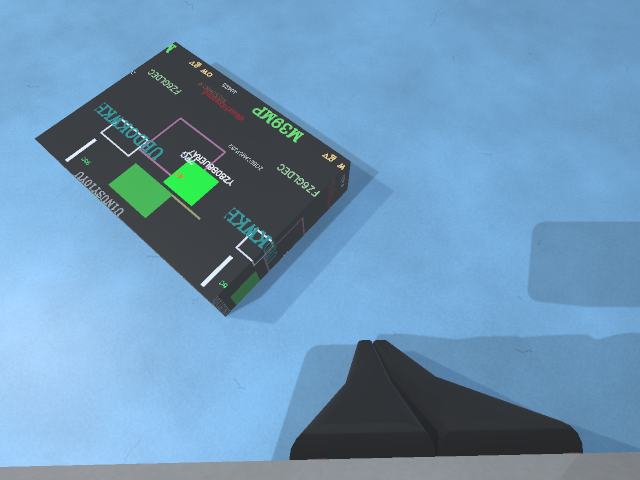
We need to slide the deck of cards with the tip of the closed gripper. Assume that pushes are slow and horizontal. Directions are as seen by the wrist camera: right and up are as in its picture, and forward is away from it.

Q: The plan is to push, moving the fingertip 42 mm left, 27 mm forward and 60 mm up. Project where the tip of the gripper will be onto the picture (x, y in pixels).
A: (255, 180)

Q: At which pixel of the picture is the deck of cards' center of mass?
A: (197, 165)

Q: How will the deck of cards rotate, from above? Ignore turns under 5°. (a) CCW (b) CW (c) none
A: a

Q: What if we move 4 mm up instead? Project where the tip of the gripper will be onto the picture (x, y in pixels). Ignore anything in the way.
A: (372, 340)

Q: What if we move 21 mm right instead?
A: (436, 353)
